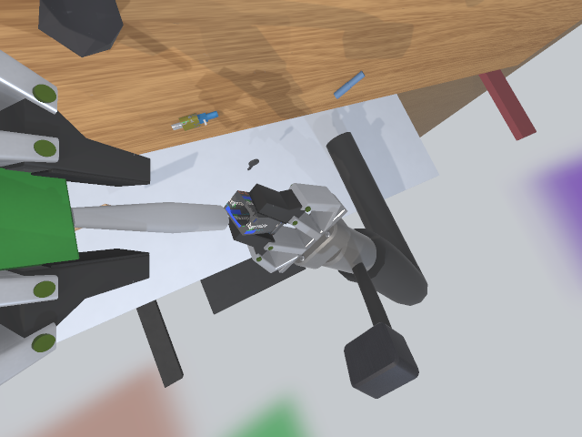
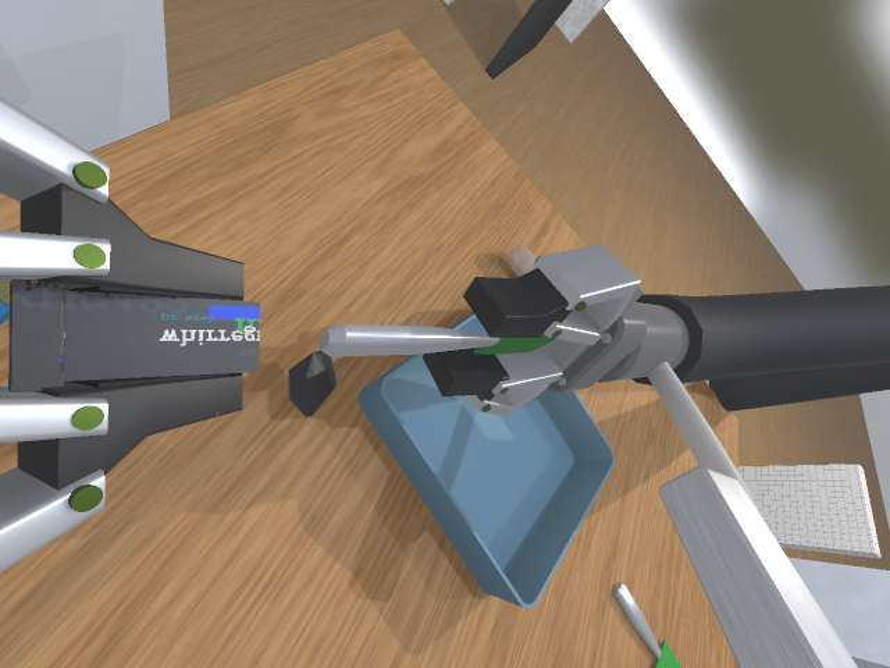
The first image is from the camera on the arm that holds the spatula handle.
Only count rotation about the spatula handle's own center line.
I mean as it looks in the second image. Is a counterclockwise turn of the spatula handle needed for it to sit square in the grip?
yes

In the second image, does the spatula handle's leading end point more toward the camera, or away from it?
toward
